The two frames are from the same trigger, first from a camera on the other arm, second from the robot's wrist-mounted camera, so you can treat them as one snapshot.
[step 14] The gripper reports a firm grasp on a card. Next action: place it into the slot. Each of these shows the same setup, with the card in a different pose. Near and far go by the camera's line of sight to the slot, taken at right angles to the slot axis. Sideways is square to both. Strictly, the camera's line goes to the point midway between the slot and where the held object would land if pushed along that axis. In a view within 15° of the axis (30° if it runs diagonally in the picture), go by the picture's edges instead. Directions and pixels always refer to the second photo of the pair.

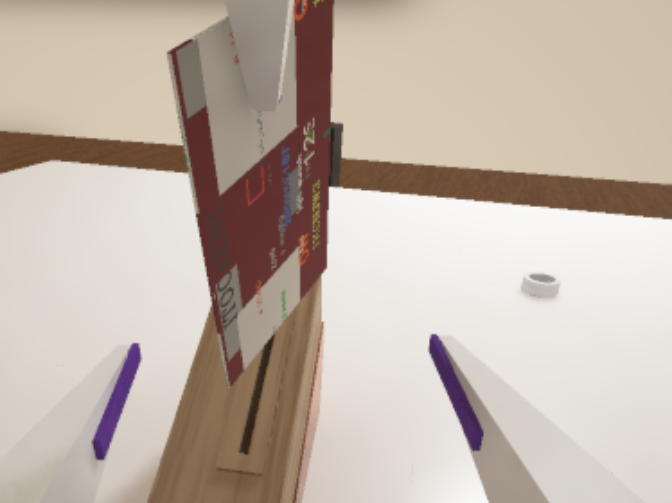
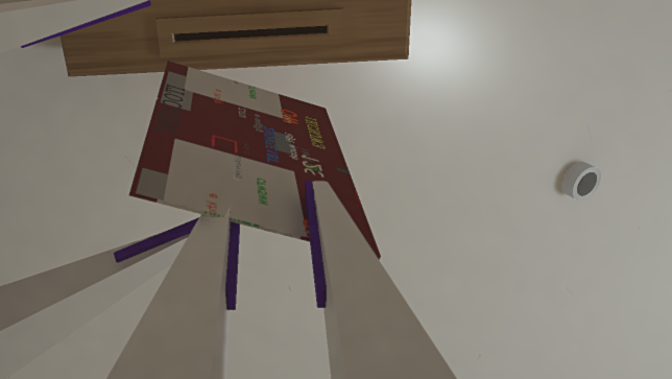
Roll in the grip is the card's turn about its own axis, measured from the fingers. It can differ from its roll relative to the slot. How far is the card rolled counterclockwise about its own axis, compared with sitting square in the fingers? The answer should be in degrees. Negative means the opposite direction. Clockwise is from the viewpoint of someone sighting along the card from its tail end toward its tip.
-20
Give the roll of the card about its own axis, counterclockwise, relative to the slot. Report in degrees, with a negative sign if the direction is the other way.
-22
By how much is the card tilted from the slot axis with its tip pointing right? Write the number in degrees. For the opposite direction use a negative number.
-3
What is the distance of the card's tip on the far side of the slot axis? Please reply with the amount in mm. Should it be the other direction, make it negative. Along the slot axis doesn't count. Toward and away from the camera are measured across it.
8.9
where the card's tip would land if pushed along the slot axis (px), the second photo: (250, 57)

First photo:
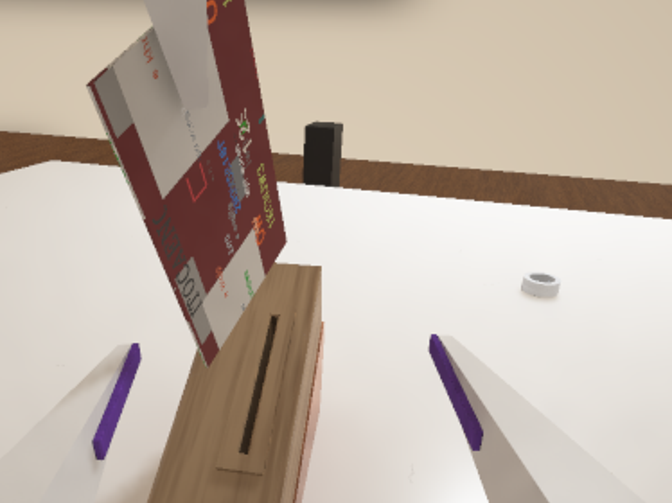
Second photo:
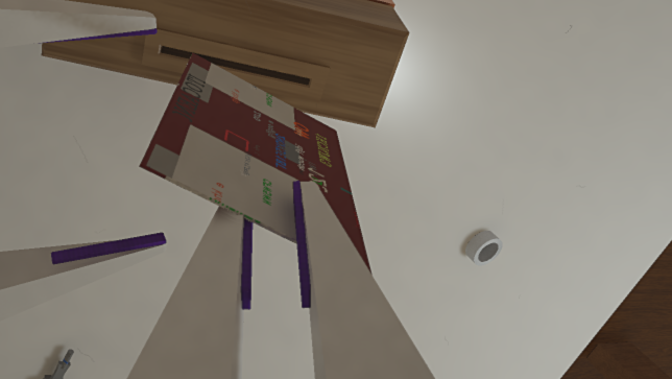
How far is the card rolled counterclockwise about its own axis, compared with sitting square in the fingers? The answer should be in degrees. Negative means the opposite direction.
-31
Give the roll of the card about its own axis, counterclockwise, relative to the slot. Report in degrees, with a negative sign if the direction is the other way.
-16
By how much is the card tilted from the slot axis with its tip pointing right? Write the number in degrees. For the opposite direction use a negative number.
1
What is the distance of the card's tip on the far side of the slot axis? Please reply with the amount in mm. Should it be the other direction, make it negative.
-1.3
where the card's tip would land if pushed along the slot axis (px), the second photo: (265, 64)

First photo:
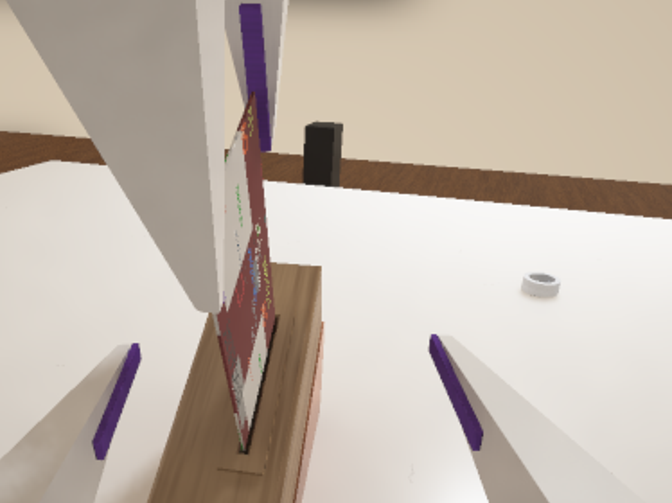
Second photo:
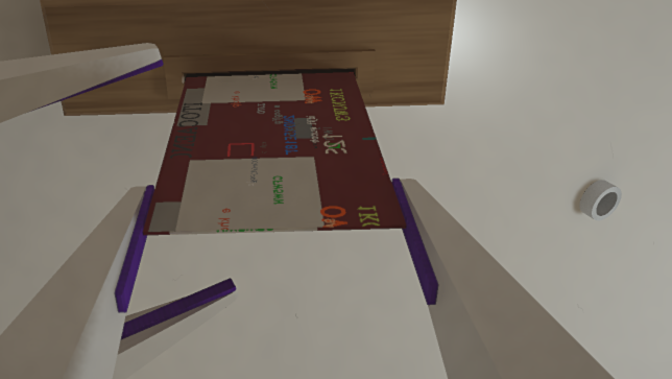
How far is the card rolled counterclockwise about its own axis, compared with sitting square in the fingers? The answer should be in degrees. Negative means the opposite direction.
0
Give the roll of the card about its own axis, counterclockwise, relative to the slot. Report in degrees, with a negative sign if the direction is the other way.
0
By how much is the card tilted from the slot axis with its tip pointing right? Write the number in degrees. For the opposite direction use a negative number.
0
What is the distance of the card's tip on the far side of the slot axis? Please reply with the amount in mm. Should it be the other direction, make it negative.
0.0
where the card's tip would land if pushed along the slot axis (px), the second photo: (269, 75)

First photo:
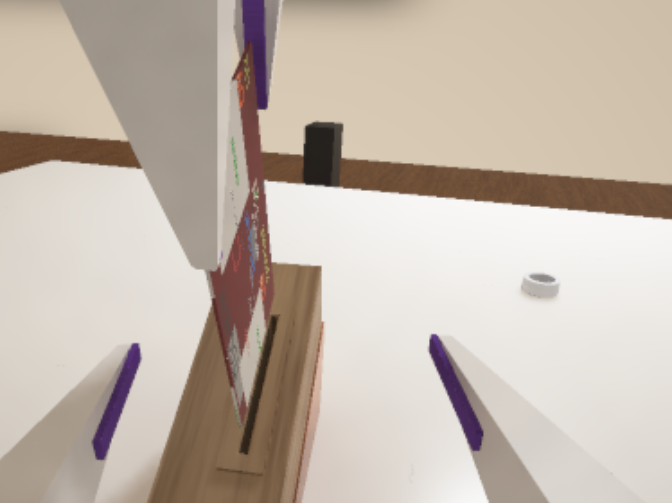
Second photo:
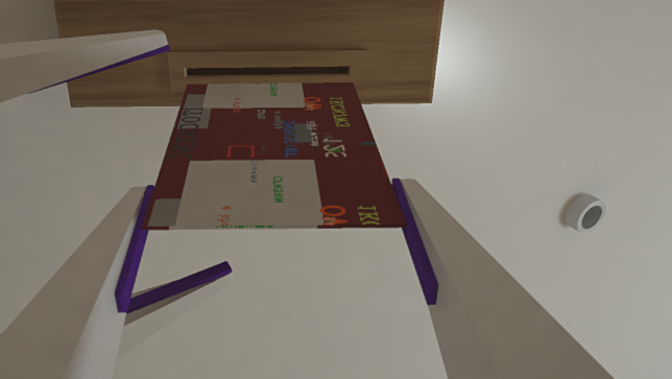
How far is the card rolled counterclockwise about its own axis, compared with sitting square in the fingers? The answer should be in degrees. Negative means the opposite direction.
-1
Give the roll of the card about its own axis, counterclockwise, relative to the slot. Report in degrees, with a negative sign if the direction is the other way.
0
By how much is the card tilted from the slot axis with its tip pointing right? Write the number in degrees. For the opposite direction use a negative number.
0
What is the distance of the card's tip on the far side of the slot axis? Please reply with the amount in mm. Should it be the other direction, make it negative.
0.3
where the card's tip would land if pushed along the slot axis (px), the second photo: (269, 72)

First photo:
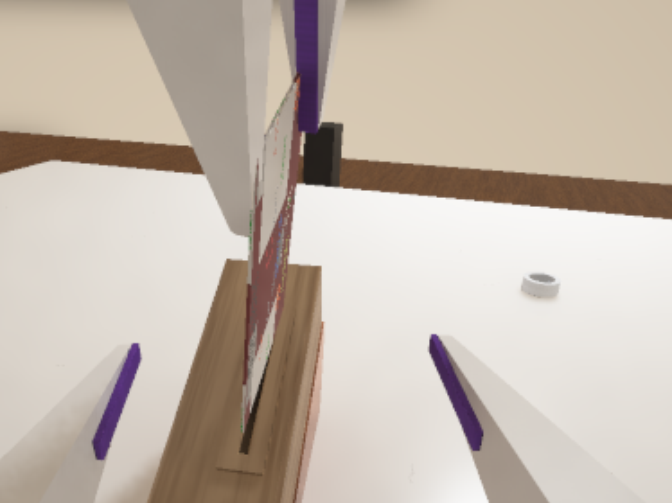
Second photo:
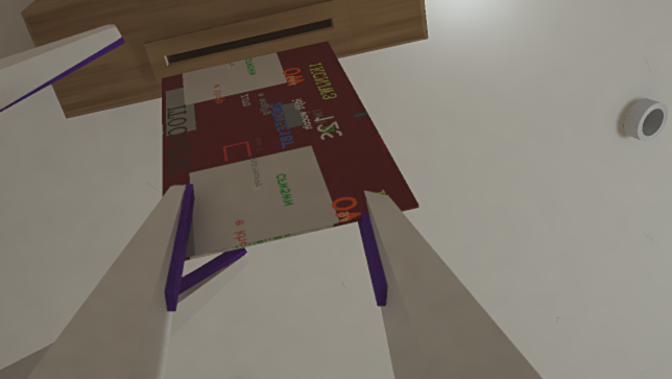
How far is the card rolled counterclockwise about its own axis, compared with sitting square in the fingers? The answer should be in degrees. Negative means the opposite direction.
8
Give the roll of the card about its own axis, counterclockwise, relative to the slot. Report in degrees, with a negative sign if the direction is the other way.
-3
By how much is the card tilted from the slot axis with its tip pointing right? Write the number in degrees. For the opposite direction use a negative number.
-8
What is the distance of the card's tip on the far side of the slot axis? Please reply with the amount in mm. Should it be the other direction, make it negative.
2.7
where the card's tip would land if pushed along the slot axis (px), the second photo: (245, 50)

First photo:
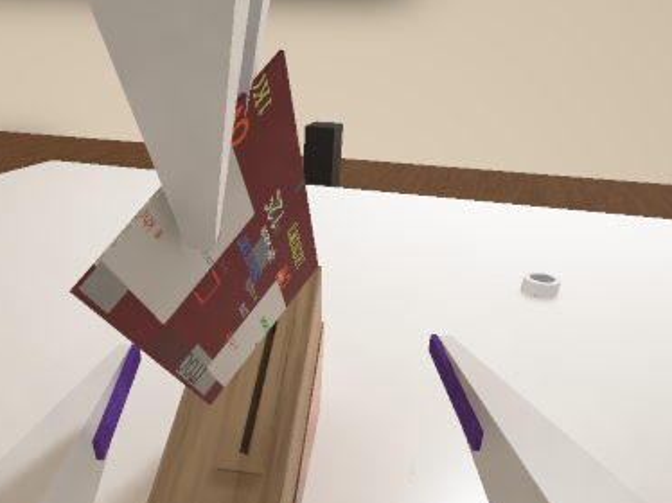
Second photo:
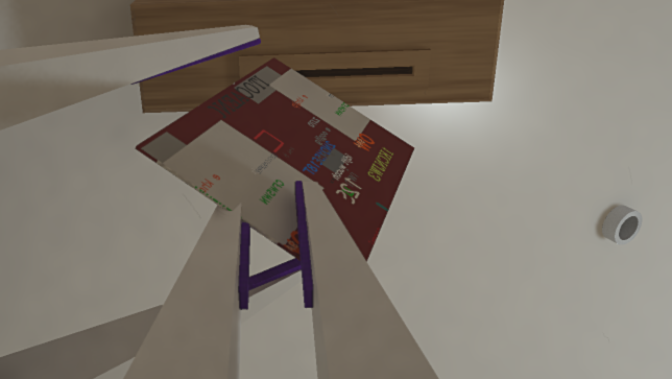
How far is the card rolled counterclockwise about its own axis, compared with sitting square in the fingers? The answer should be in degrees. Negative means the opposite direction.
-30
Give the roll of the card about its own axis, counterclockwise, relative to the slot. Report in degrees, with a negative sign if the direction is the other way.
-30
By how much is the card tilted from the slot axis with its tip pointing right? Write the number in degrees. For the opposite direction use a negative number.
19
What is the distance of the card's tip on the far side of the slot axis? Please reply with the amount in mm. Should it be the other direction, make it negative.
3.2
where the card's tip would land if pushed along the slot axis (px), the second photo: (334, 82)
